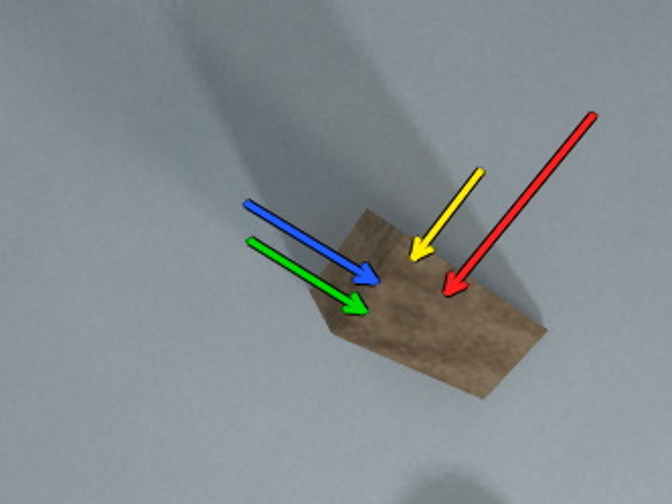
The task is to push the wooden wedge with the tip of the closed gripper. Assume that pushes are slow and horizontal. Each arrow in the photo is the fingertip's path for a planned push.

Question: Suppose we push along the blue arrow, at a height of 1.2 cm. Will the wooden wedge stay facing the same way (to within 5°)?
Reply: Yes.
